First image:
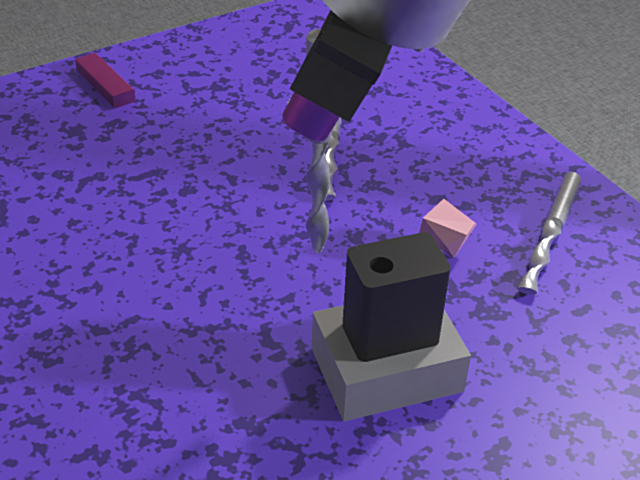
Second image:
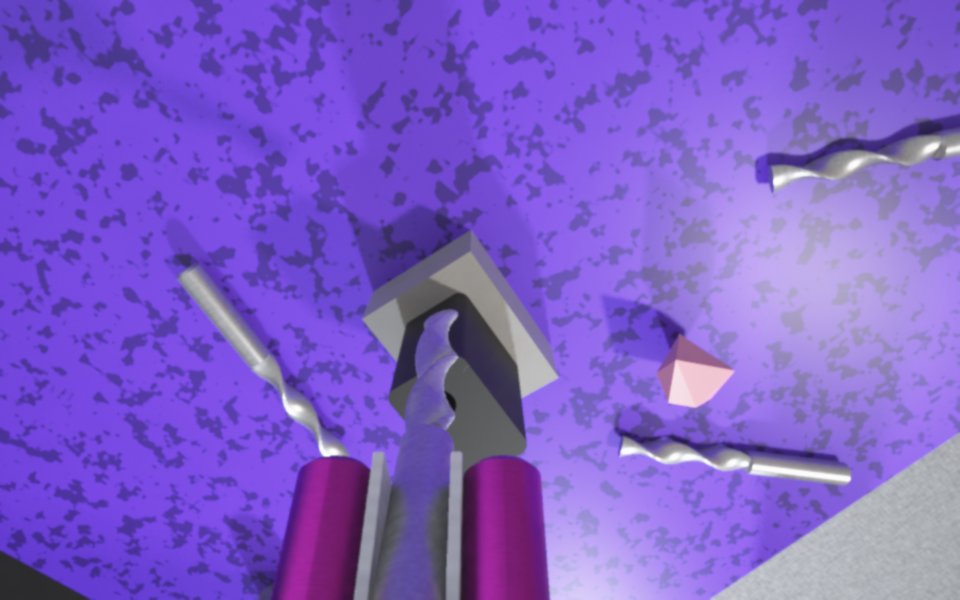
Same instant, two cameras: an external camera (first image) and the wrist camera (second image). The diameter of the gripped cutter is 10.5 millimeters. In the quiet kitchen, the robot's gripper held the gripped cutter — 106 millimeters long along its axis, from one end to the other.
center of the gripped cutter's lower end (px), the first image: [316, 245]
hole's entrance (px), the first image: [381, 265]
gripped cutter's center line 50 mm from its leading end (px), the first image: [318, 154]
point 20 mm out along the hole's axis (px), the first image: [384, 230]
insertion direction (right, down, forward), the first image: [-0.02, 0.75, 0.66]
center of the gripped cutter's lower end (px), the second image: [440, 319]
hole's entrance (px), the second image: [438, 405]
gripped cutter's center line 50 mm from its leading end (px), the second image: [429, 419]
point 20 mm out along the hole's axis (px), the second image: [434, 445]
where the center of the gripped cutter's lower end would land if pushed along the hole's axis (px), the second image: [441, 315]
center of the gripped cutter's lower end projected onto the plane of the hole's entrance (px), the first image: [316, 249]
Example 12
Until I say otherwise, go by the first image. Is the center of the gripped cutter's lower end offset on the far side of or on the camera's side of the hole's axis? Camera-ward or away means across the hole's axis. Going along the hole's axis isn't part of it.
far side
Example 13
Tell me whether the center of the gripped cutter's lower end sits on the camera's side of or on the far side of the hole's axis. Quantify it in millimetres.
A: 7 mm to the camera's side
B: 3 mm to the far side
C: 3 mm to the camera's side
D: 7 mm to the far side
D
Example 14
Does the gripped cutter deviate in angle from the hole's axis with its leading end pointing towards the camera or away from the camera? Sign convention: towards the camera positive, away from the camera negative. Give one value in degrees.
+1
